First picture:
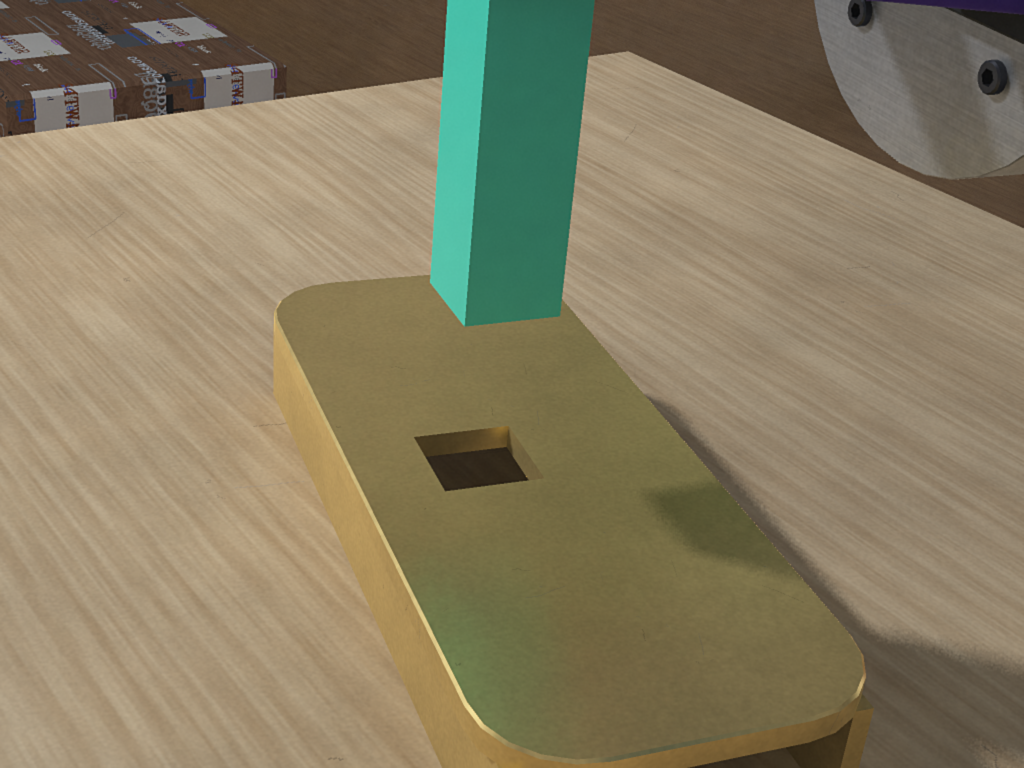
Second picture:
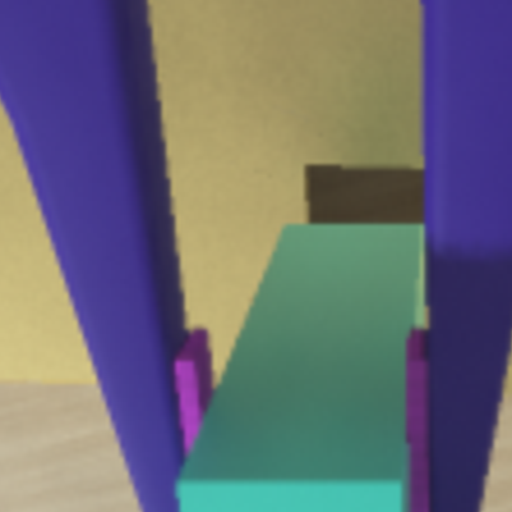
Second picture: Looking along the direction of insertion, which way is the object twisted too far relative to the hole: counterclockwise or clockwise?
counterclockwise

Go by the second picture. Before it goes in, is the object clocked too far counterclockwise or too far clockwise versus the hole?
counterclockwise
